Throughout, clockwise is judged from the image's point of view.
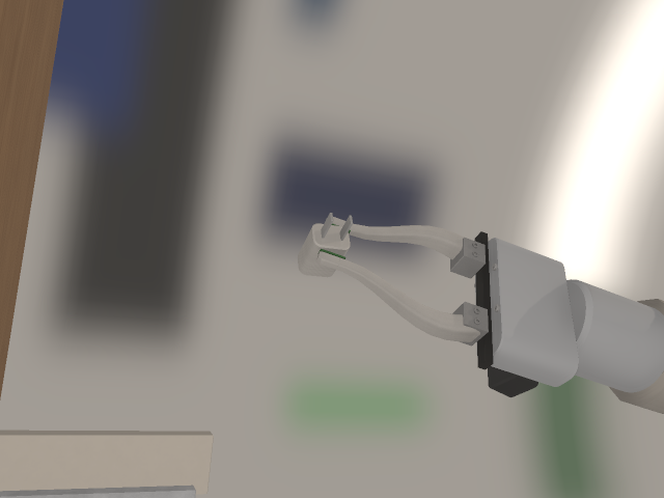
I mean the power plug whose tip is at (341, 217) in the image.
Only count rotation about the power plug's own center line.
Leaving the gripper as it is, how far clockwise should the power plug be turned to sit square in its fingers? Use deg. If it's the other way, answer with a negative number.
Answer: 16

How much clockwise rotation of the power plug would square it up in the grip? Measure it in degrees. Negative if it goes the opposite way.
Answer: 16
